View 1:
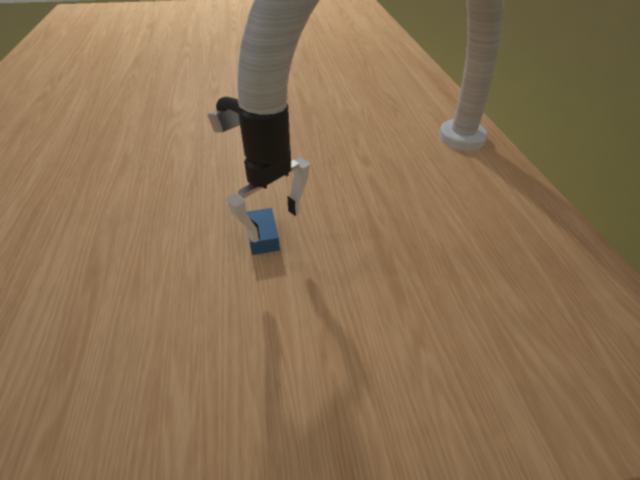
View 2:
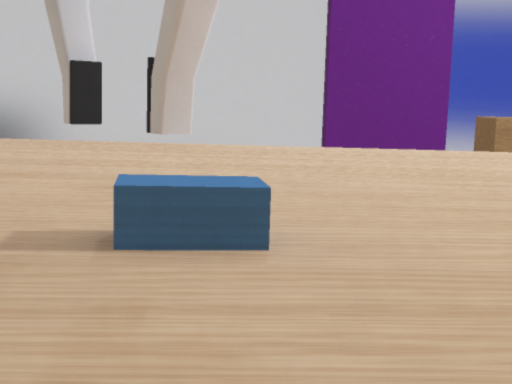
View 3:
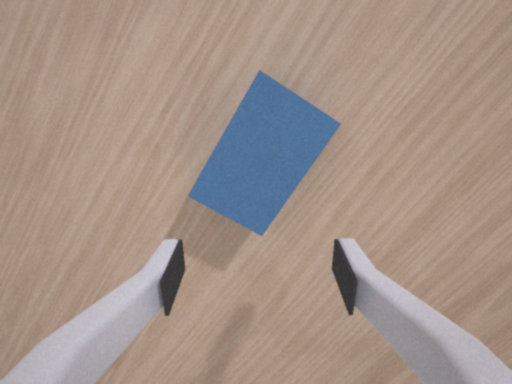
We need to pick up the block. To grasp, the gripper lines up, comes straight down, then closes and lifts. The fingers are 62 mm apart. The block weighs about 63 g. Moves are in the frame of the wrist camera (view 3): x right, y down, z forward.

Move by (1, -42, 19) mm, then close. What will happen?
It's held firmly, and lifts cleanly.

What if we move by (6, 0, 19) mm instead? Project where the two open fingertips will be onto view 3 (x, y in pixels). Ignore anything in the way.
(205, 246) and (334, 245)

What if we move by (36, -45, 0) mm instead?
(269, 146) and (418, 145)

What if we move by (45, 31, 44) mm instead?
(282, 294) and (393, 294)

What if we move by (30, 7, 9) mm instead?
(255, 266) and (394, 266)
